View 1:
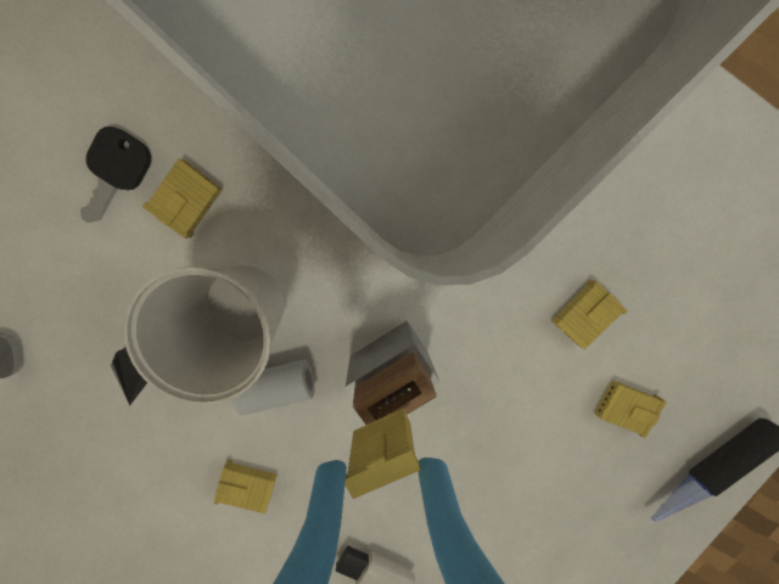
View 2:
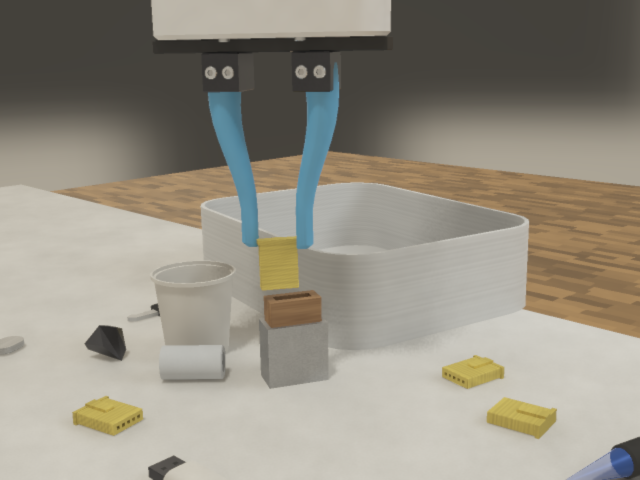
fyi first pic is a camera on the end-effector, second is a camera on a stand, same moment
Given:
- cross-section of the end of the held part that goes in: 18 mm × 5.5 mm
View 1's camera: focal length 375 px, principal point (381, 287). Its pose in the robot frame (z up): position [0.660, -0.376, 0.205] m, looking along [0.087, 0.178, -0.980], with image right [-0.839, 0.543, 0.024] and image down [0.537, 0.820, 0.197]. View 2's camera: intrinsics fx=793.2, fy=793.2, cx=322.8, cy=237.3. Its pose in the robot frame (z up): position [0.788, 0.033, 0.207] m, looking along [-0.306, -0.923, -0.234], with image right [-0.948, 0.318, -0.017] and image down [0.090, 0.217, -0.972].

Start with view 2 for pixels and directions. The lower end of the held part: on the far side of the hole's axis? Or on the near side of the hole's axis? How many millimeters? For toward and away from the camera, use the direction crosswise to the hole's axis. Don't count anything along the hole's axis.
near side, 4.1 mm
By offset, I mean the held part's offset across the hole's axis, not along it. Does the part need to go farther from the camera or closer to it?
Farther from the camera, by 4.1 mm.
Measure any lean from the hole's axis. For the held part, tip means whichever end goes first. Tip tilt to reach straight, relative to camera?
3° away from the camera.
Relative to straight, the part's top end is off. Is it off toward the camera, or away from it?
away
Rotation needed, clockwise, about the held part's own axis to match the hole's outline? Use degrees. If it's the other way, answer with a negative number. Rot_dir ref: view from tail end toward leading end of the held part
-7
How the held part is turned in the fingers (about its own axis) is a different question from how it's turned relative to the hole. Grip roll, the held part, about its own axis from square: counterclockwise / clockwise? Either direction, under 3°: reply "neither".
counterclockwise
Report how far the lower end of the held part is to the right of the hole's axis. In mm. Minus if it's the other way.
-6.0
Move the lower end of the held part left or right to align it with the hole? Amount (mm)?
right, 6.0 mm
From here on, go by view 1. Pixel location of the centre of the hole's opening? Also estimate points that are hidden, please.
(394, 400)
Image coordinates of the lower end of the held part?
(381, 426)
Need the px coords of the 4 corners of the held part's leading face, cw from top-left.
(352, 430), (403, 407), (410, 422), (360, 444)
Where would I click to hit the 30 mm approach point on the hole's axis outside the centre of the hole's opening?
(401, 459)
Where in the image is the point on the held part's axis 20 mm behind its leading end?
(381, 465)
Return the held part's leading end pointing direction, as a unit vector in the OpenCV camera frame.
[0.00, -0.16, 0.99]
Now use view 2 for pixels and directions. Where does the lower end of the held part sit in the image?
(279, 287)
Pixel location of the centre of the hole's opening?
(292, 296)
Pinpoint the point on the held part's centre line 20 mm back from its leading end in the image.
(277, 246)
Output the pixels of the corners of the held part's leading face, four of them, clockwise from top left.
(260, 288), (297, 285), (299, 287), (261, 290)
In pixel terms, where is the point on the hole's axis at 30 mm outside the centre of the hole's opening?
(290, 236)
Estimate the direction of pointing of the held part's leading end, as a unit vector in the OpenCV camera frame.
[0.03, 0.98, 0.19]
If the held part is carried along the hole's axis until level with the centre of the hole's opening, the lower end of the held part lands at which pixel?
(280, 299)
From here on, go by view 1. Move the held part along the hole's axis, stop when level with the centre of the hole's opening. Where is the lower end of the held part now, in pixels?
(381, 416)
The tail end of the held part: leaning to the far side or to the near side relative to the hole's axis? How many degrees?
near side, 2°
